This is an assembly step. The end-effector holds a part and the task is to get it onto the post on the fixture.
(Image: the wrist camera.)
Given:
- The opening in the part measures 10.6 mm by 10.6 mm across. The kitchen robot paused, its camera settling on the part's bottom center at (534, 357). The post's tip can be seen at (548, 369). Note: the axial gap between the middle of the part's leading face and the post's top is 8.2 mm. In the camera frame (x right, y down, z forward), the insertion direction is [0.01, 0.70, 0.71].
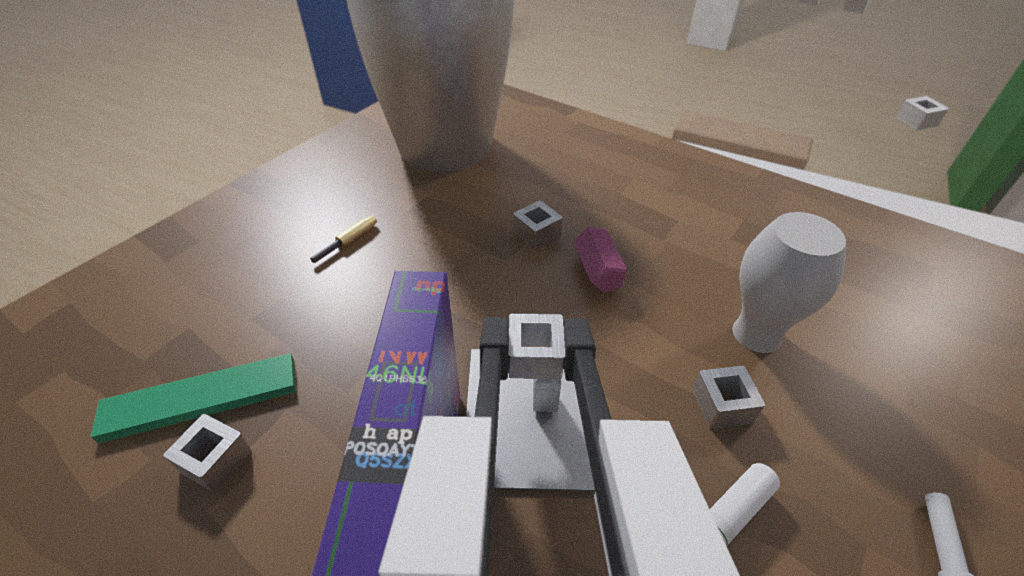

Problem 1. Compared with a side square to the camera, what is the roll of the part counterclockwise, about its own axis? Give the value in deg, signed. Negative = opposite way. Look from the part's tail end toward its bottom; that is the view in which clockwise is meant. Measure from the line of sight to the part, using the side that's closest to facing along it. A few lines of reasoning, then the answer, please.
Across its bottom, its midline runs from (508, 357) to (560, 358)
Square to the camera, that would run from (508, 355) to (560, 359)
So it's rolled about 4° counterclockwise
Final answer: 4
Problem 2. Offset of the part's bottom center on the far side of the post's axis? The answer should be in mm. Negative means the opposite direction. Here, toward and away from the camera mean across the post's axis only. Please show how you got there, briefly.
Bottom at (534, 357), post at (548, 369)
Gap along the axis ≈ 8.2 mm
Pushed straight on, it lands at (534, 371)
Its miss has a component of 2.8 px towards the camera
Scale that way ≈ 2.22 px/mm
Offset = 2.8 / 2.22 = 1.3 mm
Final answer: -1.3
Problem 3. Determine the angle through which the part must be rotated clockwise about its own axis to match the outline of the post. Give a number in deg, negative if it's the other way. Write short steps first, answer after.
Across its bottom, its midline runs from (508, 357) to (560, 358)
Matched to the post, that would run from (508, 357) to (560, 358)
So it's rolled about 0°
Final answer: 0
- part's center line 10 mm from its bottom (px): (536, 340)
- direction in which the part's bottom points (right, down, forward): [0.00, 0.70, 0.71]
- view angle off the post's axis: 36 degrees
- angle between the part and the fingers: 64 degrees
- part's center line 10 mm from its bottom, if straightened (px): (535, 340)
